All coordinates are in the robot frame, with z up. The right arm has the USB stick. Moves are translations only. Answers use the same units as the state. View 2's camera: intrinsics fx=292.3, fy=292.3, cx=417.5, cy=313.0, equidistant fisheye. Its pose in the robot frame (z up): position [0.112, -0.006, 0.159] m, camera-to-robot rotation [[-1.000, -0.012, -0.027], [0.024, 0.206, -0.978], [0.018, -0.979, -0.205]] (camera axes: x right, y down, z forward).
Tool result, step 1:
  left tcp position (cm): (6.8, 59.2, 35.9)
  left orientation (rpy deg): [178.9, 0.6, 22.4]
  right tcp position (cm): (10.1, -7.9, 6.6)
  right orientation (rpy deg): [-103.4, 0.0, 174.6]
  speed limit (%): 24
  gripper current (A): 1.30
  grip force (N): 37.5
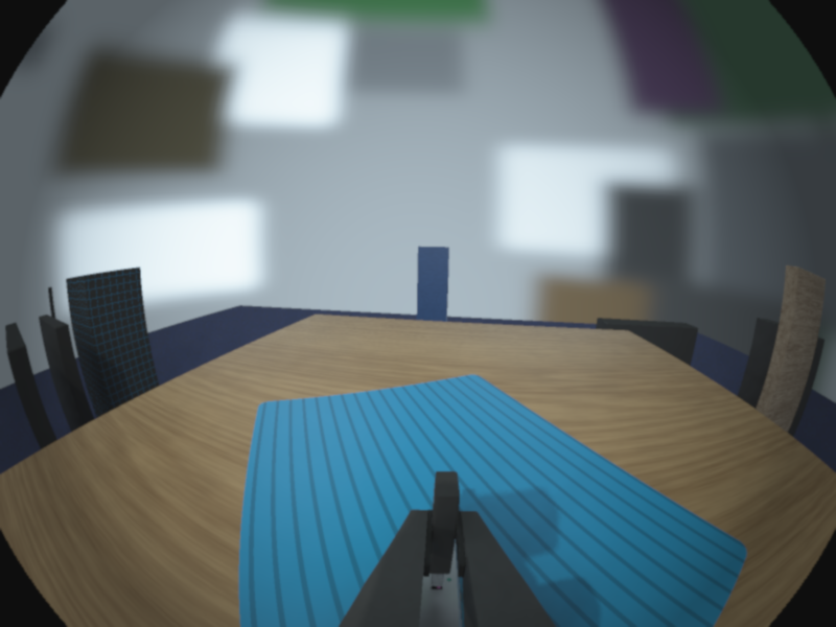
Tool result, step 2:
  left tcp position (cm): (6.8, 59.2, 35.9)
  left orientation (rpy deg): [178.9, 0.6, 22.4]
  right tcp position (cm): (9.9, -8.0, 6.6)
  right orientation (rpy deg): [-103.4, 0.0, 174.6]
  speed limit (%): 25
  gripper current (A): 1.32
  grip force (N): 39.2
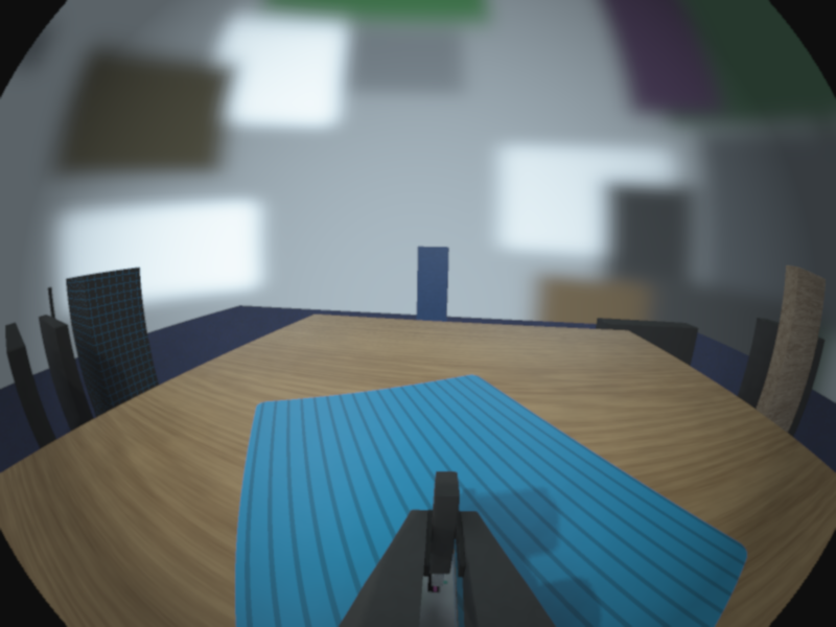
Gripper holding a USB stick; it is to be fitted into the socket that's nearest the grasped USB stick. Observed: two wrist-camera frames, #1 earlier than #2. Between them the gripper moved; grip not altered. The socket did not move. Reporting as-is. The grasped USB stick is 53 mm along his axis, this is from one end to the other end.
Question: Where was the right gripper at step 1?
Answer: (10.1, -7.9, 6.6)
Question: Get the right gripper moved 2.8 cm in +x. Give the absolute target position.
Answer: (12.7, -8.0, 6.6)
